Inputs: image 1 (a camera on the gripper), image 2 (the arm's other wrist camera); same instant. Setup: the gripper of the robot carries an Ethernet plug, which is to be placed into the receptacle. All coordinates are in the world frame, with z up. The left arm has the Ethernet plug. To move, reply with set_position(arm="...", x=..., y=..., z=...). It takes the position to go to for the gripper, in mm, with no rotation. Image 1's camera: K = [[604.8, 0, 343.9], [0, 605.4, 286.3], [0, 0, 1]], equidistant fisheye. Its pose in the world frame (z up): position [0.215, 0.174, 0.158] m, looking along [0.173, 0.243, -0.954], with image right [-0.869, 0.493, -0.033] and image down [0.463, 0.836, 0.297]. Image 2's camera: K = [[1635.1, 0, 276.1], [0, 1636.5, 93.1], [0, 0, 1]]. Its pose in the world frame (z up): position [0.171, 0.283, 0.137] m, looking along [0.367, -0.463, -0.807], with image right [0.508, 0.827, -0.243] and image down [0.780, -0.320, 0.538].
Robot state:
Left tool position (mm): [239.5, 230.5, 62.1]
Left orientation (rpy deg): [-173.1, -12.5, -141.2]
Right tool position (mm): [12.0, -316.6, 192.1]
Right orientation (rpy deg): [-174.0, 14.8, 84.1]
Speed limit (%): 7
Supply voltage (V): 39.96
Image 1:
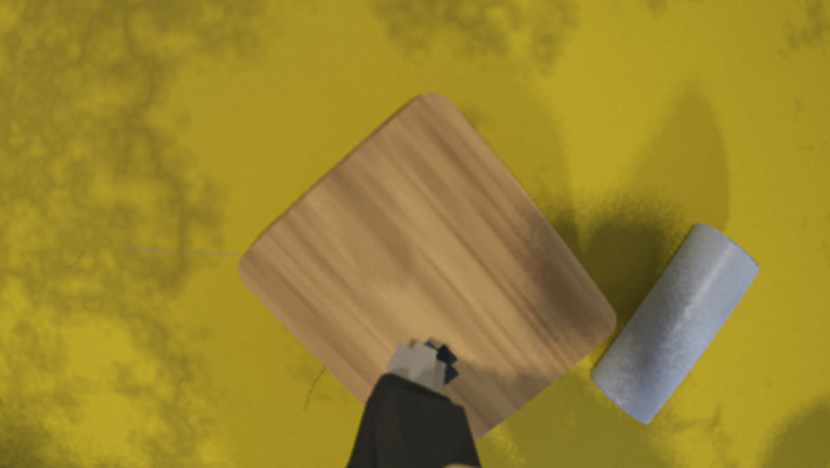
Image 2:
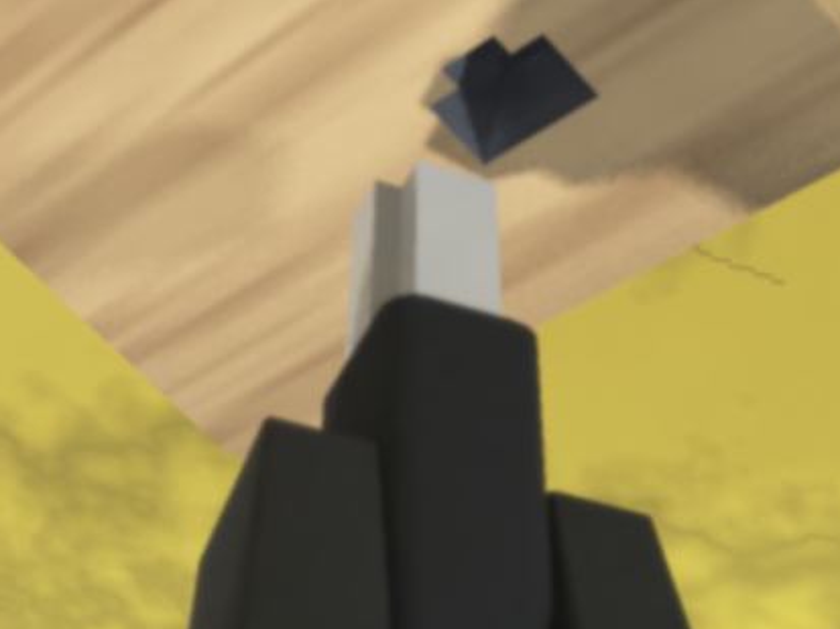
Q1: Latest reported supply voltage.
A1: 39.96 V
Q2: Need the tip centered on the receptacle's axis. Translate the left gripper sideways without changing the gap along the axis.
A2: set_position(arm="left", x=237.6, y=237.6, z=62.1)
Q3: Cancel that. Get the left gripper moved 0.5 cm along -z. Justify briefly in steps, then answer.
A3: Now at [239.5, 230.5, 62.1]
Move by [0.0, 0.0, -5.0]
x: 239.5 + 0.0 = 239.5
y: 230.5 + 0.0 = 230.5
z: 62.1 - 5.0 = 57.1
=> set_position(arm="left", x=239.5, y=230.5, z=57.1)
